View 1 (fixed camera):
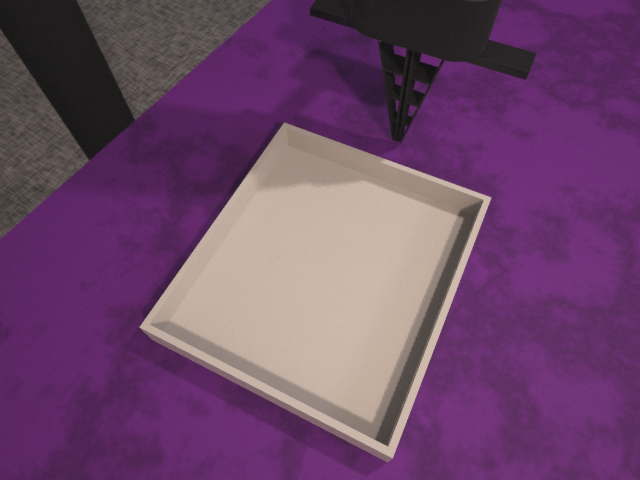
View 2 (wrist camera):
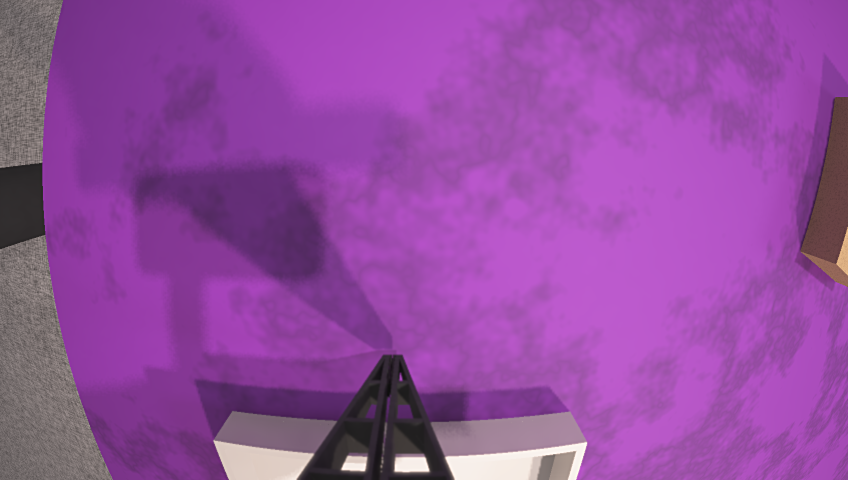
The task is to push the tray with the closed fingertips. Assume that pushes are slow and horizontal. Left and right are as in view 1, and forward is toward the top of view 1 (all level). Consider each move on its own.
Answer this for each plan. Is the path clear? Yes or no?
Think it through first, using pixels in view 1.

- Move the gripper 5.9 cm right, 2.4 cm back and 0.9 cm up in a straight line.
Path of the gripper's tip: [397, 138] to [484, 155]
Height above the table: 0.6 cm to 1.5 cm
Nothing is in the way.
Answer: Yes

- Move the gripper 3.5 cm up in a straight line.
Path of the gripper's tip: [397, 138] to [404, 104]
Height above the table: 0.6 cm to 4.1 cm
Nothing is in the way.
Answer: Yes
